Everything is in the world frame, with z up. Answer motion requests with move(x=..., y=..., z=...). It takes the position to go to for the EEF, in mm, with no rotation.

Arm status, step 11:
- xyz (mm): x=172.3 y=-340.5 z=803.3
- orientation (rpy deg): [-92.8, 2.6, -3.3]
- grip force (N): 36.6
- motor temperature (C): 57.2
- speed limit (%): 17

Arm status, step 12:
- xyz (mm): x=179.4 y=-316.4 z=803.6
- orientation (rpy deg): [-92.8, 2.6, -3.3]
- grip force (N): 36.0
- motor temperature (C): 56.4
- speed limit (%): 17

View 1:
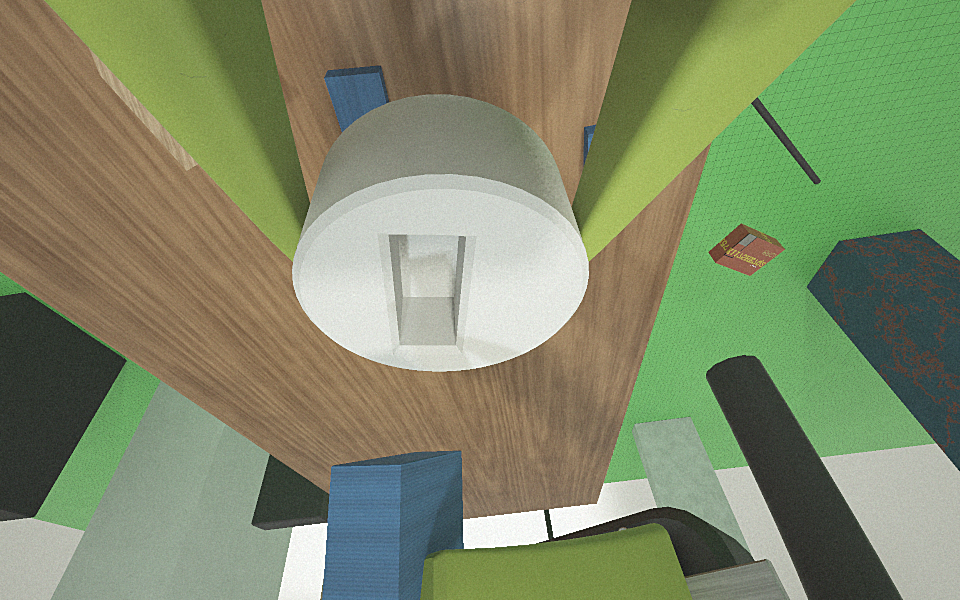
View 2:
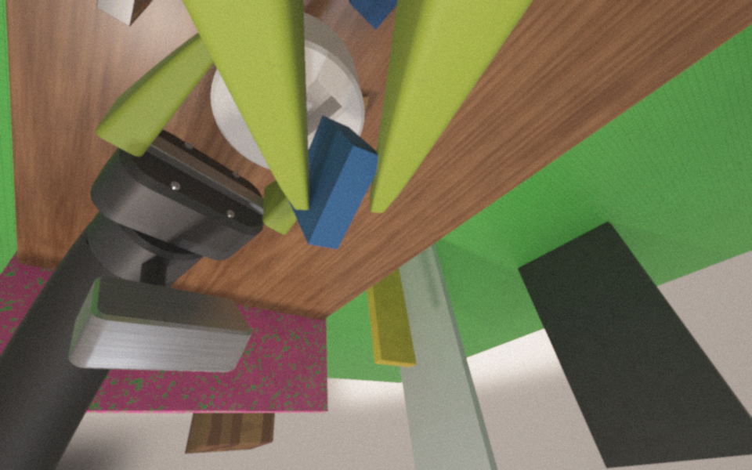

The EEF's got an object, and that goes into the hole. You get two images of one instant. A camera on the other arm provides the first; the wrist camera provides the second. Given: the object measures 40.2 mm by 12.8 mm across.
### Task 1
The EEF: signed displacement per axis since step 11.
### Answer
x=7.1 y=24.1 z=0.3

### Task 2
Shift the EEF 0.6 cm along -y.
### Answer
move(x=179.4, y=-322.4, z=803.6)
